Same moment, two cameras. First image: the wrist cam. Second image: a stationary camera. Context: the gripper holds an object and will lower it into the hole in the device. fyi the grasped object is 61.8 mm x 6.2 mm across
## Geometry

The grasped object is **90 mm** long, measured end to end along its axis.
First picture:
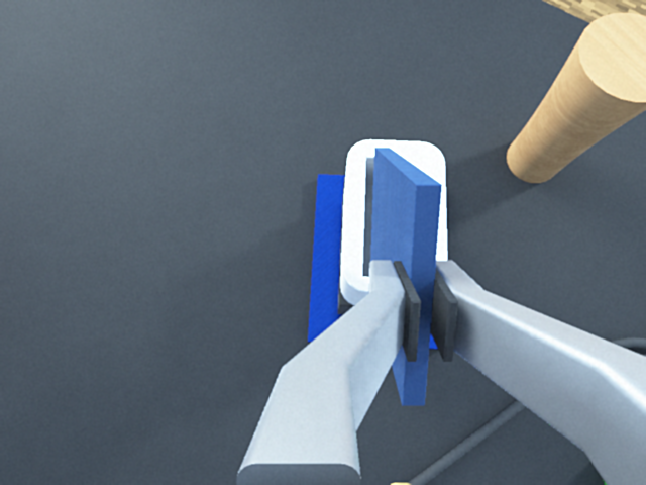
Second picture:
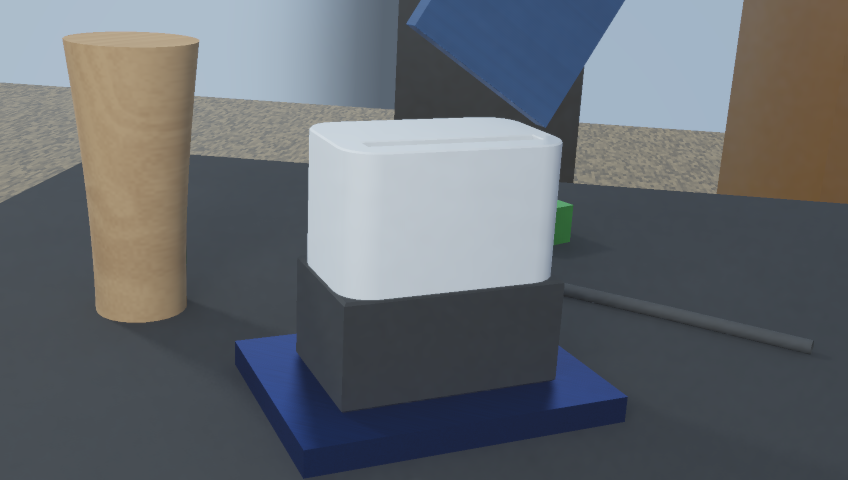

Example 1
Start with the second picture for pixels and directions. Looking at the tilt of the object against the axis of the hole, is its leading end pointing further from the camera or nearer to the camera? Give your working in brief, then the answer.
If it were straight, the object would be seen about 82° from end-on
It's seen about 100° from end-on
Its top leans 100 - 82 = 18° further from the camera, so its leading end points nearer to the camera
So: Nearer

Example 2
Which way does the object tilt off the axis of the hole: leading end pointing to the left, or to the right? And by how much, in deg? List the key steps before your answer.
Leading end at (478, 78)
20 mm back along its center line: (510, 26)
If it were straight, that would be at (482, 16)
The difference has a component of 29.3 px to the right
At about 3.08 px/mm, that's 29.3 / 3.08 = 9.5 mm
Its top leans asin(9.5 / 20) = 28° that way, so its leading end points to the left
So: 28° left

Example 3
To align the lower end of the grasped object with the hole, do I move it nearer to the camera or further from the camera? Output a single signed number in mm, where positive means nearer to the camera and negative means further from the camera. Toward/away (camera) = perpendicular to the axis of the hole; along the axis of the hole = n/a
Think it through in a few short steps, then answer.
The second picture: leading end at (478, 78), hole at (454, 140)
The first picture: leading end at (379, 217), hole at (371, 214)
Let g be the gap along the axis, d the offset away from the second picture's camera, and s the offset to the right in the second picture
s ≈ 6.7 mm
In the second picture it looks 20.7 mm out along the axis: 0.98 g + 0.2 d = 20.7
In the first picture it looks 3.5 mm across the axis (right is positive): 0.97 d - 0.23 s = 3.5
Solving: g = 20.1 mm, d = 5.2 mm
So: 5.2

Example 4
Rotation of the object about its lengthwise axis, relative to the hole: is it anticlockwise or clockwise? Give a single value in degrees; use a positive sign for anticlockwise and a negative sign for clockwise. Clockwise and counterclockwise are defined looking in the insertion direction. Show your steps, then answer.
Across its leading end, its midline runs from (410, 25) to (540, 126)
Matched to the hole, that would run from (408, 24) to (542, 126)
So it's rolled about 3° anticlockwise
So: 3
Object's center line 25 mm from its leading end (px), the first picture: (386, 233)
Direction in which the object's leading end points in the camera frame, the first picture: [0.00, -0.30, 0.95]
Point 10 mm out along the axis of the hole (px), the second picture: (456, 110)
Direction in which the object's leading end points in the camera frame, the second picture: [-0.53, 0.85, 0.00]
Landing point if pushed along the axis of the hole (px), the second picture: (474, 138)
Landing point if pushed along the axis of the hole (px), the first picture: (374, 230)

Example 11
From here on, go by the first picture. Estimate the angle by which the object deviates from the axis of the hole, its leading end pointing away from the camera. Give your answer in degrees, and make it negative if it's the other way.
32

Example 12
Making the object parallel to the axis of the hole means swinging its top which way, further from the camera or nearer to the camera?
Further

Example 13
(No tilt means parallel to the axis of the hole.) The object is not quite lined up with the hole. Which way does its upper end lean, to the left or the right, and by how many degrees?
To the right, 10°

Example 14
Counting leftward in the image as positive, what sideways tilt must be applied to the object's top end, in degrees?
10°

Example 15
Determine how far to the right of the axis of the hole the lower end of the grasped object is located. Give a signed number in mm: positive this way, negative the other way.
3.7

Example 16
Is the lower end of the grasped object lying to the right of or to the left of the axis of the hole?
Right
